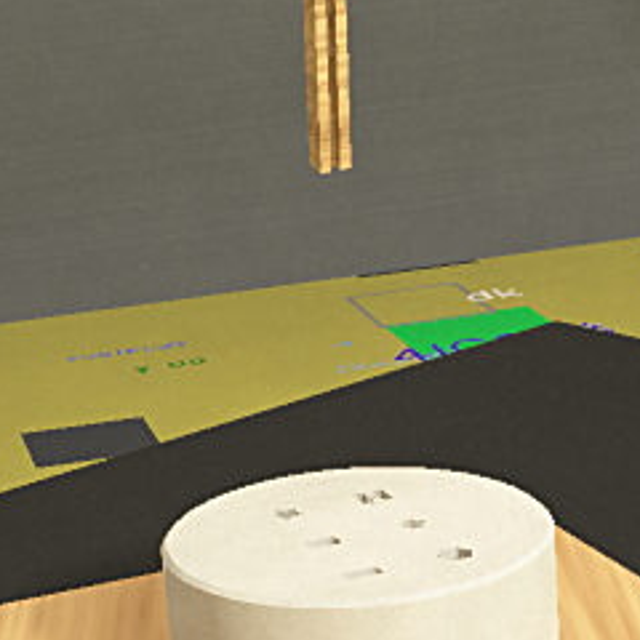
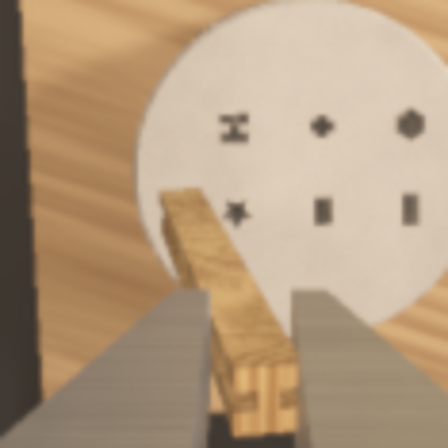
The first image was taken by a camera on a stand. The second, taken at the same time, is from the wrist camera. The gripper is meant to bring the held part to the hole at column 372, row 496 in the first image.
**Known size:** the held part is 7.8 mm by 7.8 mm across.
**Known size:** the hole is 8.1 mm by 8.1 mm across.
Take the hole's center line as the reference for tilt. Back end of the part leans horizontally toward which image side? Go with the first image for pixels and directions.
Right
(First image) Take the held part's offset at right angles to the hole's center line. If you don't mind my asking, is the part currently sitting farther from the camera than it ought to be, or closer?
farther
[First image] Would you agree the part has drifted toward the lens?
No
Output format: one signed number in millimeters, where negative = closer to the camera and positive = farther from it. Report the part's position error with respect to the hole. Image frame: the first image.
7
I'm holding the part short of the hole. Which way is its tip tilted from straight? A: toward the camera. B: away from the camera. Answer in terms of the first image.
B
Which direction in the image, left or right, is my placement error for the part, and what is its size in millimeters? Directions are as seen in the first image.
Left, 5 mm
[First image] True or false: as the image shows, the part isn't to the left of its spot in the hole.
False
